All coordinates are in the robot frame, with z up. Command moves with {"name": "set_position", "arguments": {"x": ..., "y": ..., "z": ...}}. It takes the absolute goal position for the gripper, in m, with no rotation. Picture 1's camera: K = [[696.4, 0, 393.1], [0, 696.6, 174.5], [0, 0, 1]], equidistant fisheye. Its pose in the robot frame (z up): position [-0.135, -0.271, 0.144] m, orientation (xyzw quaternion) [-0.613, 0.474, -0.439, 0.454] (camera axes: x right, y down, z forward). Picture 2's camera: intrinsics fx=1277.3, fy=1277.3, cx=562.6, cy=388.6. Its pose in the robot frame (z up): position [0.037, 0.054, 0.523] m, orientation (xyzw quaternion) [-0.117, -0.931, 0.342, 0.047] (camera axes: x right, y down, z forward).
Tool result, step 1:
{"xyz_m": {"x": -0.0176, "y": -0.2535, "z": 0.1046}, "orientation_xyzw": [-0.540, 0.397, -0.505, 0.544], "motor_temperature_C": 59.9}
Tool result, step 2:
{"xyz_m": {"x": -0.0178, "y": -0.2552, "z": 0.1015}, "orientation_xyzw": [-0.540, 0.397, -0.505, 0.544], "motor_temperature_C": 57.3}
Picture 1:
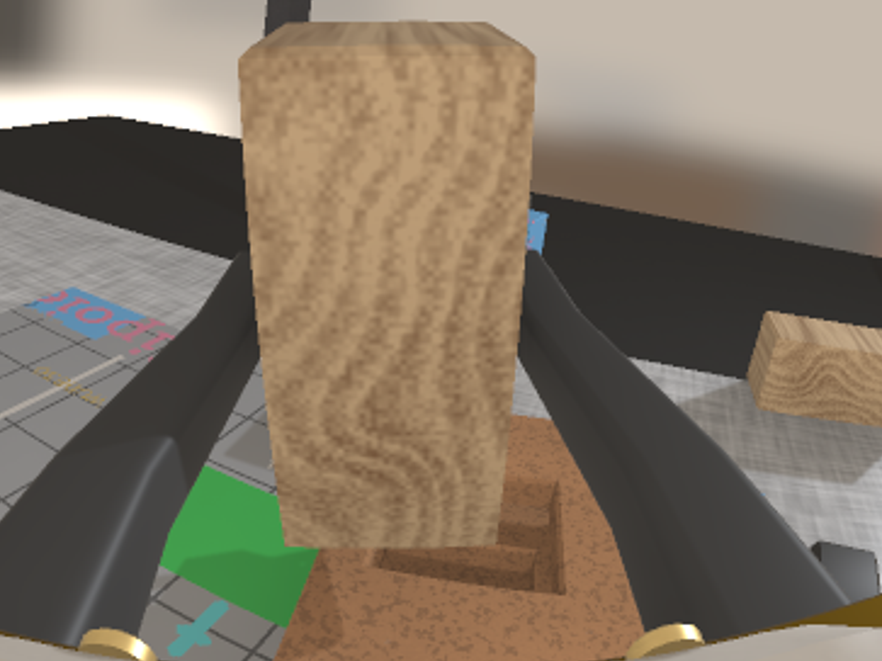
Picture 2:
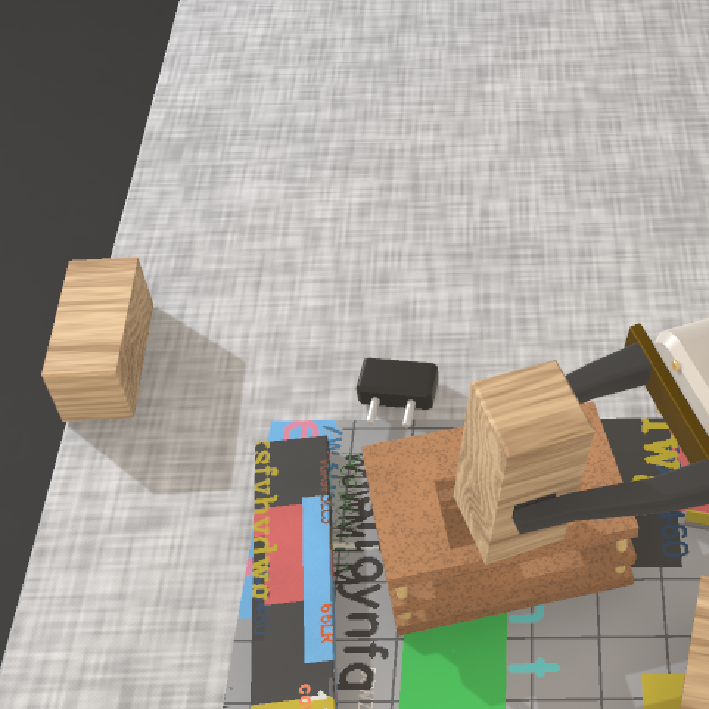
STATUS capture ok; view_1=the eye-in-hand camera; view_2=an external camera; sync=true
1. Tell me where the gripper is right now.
{"x": -0.0178, "y": -0.2552, "z": 0.1015}
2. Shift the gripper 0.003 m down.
{"name": "set_position", "arguments": {"x": -0.0178, "y": -0.2552, "z": 0.0985}}
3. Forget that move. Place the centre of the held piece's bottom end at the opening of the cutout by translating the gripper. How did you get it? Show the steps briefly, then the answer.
Now at {"x": -0.0178, "y": -0.2552, "z": 0.1015}
Move by {"x": 0.0072, "y": -0.0177, "z": -0.0117}
x: -0.0178 + 0.0072 = -0.0106
y: -0.2552 - 0.0177 = -0.2729
z: 0.1015 - 0.0117 = 0.0898
=> {"name": "set_position", "arguments": {"x": -0.0106, "y": -0.2729, "z": 0.0898}}
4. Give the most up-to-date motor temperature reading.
57.3 C
